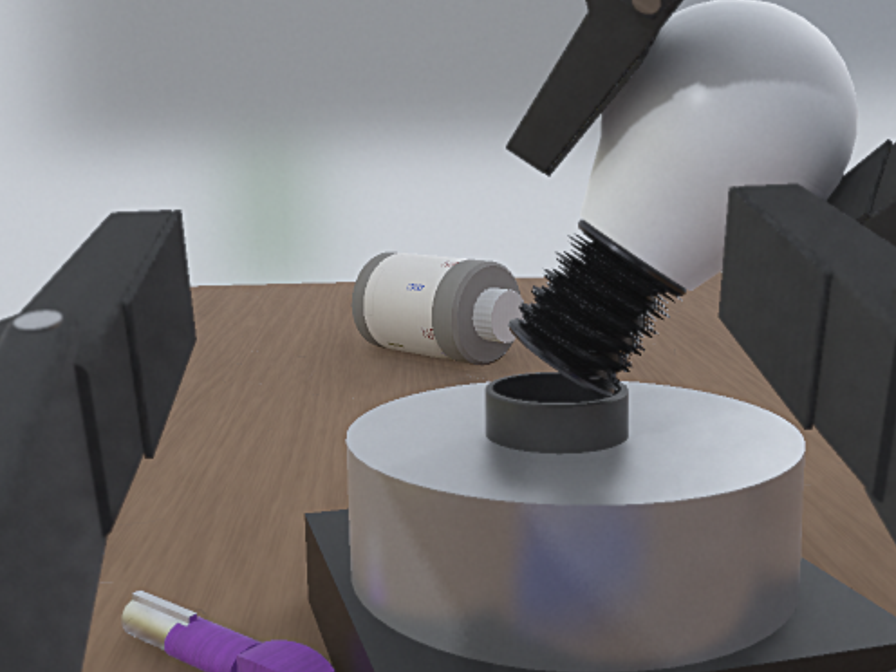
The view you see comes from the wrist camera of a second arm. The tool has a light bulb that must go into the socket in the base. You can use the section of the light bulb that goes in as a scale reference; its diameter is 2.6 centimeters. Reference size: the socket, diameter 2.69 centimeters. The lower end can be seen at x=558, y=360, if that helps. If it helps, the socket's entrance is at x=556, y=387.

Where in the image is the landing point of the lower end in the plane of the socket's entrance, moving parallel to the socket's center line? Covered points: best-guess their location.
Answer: x=558, y=399

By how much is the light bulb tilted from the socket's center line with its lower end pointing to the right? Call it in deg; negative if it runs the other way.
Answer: -35

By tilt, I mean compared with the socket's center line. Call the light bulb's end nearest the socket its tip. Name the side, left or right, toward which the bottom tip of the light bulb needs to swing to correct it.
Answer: right

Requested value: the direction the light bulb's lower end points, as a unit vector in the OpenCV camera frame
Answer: [-0.55, 0.82, 0.19]

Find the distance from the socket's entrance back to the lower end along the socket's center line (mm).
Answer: 8 mm

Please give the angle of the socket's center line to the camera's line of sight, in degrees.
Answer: 76 deg

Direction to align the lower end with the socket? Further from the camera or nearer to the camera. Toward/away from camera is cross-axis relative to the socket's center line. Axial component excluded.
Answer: further

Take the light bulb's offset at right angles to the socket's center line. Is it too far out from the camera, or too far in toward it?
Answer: Too far in toward the camera, 11 mm.

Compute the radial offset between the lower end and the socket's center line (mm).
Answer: 11 mm
